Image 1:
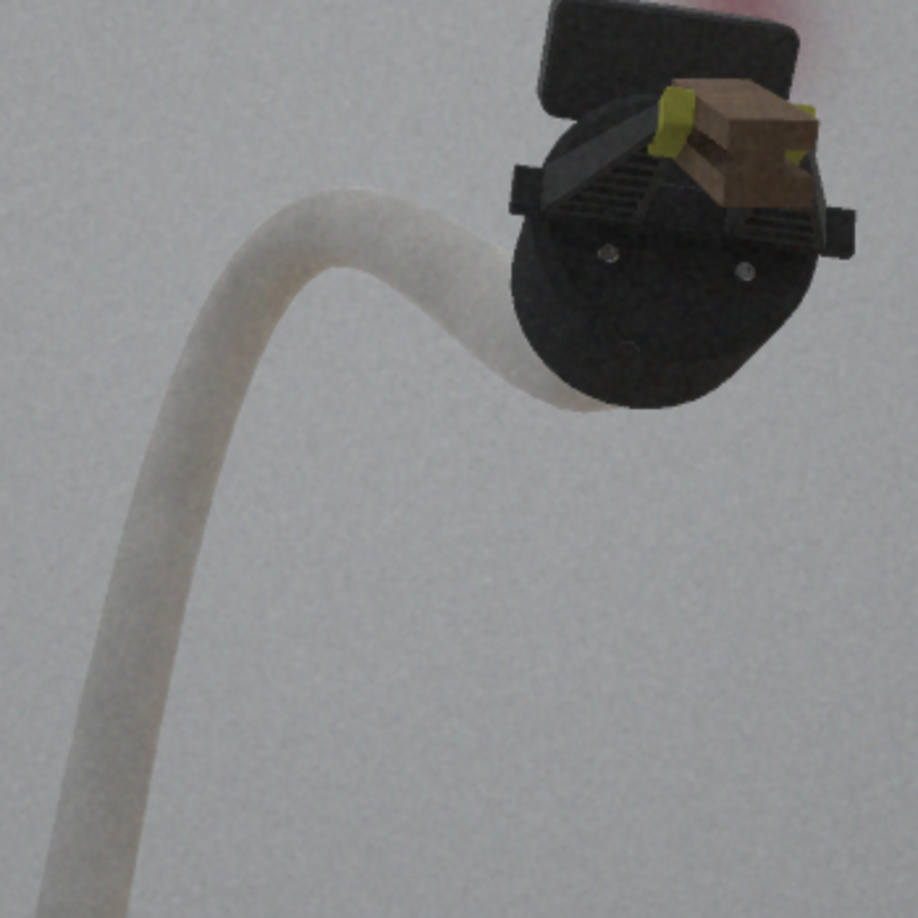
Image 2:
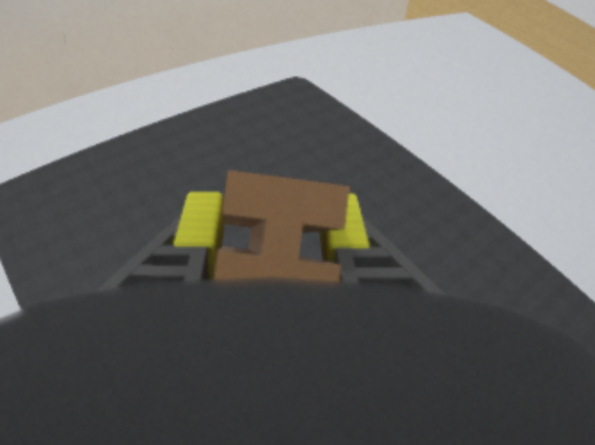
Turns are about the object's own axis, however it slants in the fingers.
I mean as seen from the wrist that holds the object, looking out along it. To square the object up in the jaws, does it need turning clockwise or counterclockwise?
Counterclockwise
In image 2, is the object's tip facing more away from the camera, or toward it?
Away
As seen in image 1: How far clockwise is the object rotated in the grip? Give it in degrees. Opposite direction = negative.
-6.5
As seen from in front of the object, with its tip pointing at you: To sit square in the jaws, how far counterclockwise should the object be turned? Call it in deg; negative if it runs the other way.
-6.5
